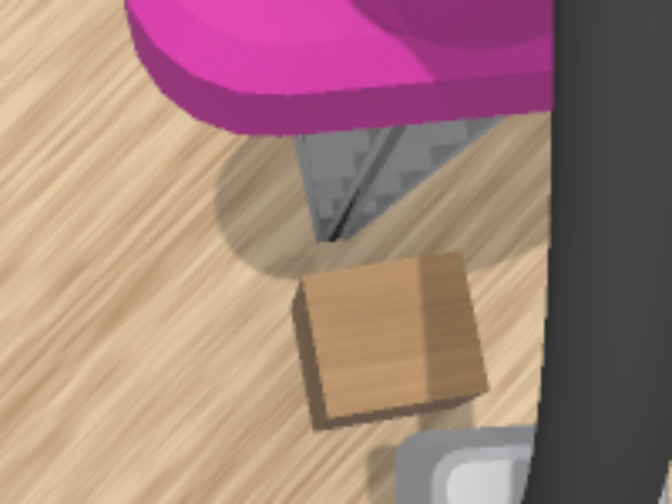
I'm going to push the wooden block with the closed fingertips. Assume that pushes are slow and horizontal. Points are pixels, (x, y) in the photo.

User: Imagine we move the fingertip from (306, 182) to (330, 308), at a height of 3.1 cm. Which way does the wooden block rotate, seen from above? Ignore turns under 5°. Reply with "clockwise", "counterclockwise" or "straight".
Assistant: counterclockwise
